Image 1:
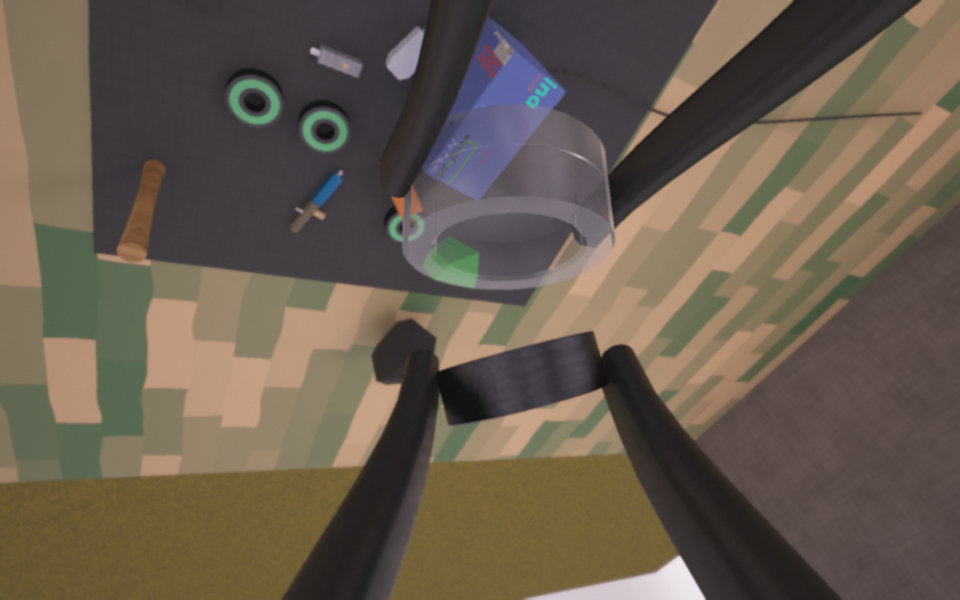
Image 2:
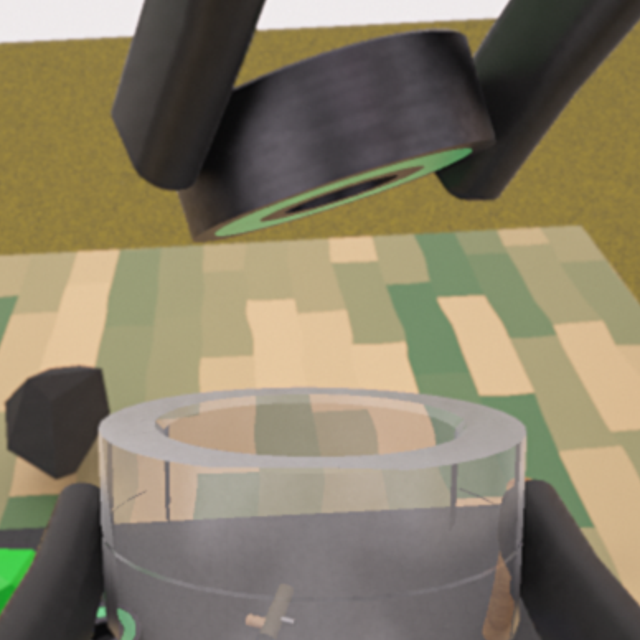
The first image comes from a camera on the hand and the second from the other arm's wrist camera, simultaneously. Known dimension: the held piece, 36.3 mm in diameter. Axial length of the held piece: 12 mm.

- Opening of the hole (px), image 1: (508, 251)
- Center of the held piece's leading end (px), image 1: (514, 352)
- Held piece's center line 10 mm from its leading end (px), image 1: (526, 396)
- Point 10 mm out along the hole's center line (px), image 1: (509, 288)
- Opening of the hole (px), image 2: (309, 420)
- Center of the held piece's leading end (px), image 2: (341, 194)
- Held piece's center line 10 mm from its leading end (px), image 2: (315, 110)
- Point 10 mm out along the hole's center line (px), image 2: (310, 342)
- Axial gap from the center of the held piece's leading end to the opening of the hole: 27.9 mm
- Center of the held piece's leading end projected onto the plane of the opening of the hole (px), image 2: (338, 429)
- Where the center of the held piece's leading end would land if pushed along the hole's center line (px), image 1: (509, 240)
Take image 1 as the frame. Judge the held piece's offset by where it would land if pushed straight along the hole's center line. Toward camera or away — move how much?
6.5 mm away from the camera.
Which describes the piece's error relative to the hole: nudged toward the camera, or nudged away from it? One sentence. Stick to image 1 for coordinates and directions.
It's nudged toward the camera.
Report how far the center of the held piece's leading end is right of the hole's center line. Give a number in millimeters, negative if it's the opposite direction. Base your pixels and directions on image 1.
0.5
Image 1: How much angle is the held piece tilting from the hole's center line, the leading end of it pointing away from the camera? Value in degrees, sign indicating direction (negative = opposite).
-12
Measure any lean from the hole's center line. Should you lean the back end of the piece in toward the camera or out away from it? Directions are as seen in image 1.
toward
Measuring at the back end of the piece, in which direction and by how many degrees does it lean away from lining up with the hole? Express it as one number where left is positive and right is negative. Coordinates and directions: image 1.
-13°
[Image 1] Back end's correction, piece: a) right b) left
b
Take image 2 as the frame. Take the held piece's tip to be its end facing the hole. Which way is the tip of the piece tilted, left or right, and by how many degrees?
Right, 17 degrees
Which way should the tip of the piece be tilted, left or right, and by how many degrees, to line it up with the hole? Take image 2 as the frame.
Left, 17 degrees
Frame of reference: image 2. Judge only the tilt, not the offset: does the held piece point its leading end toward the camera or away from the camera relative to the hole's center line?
Toward
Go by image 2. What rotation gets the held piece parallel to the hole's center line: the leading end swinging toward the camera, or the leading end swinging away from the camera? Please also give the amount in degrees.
2 degrees away
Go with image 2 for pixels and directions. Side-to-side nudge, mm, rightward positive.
-3.6 mm
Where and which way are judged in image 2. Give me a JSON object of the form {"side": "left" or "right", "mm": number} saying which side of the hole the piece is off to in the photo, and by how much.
{"side": "right", "mm": 3.6}
